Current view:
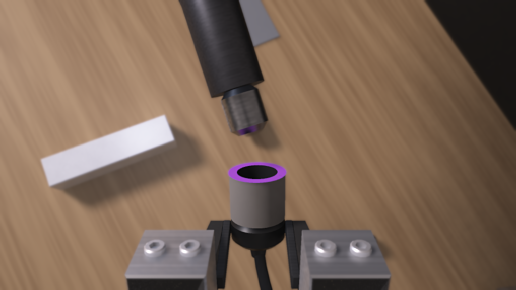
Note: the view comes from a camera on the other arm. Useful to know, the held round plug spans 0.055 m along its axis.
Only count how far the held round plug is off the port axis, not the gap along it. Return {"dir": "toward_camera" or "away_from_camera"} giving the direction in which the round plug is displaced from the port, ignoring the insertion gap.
{"dir": "away_from_camera"}

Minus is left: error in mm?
-2 mm

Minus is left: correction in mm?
2 mm

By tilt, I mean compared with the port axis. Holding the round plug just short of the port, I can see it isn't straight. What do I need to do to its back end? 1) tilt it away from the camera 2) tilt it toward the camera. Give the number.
2

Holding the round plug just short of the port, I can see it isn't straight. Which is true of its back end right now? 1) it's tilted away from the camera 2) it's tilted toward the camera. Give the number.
1

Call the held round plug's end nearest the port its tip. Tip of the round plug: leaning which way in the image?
Right

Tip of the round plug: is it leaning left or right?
Right.

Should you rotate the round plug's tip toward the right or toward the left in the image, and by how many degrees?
Toward the left, 17°
